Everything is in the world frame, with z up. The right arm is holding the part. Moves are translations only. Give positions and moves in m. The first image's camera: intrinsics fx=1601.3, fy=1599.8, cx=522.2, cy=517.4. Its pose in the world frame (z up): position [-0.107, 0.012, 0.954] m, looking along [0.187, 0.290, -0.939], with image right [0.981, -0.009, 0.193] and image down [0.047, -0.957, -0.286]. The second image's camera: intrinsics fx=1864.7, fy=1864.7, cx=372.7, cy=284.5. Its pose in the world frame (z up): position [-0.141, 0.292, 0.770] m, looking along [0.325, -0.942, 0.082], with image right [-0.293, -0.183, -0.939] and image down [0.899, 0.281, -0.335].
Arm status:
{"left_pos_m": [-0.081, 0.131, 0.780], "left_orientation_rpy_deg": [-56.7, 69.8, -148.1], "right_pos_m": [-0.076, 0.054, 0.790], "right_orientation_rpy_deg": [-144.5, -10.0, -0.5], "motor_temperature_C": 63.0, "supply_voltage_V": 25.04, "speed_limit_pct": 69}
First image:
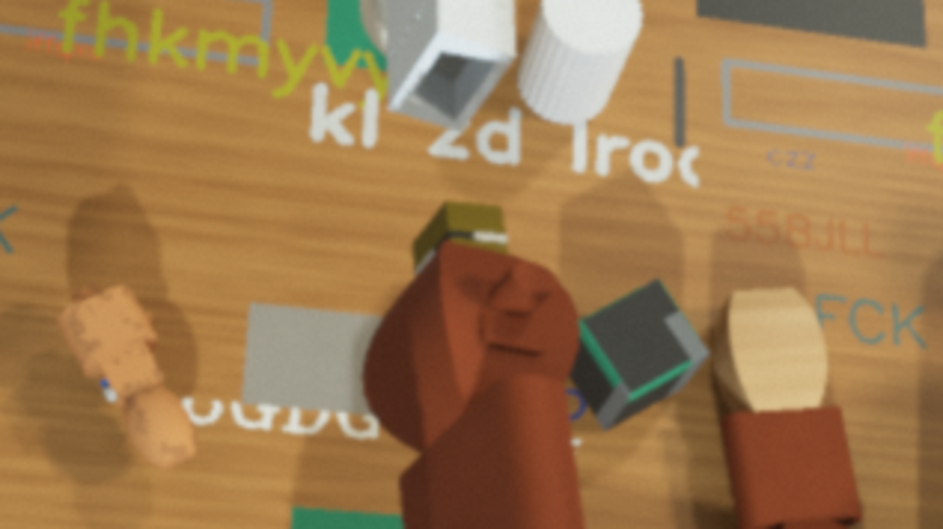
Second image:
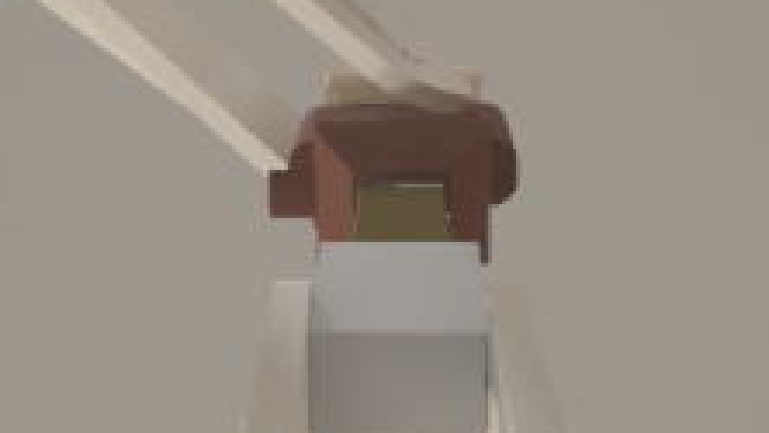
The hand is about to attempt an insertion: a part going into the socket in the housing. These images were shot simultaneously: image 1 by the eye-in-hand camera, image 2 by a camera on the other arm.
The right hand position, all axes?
[-0.076, 0.054, 0.790]

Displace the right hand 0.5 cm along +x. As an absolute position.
[-0.071, 0.054, 0.790]

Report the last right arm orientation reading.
[-144.5, -10.0, -0.5]
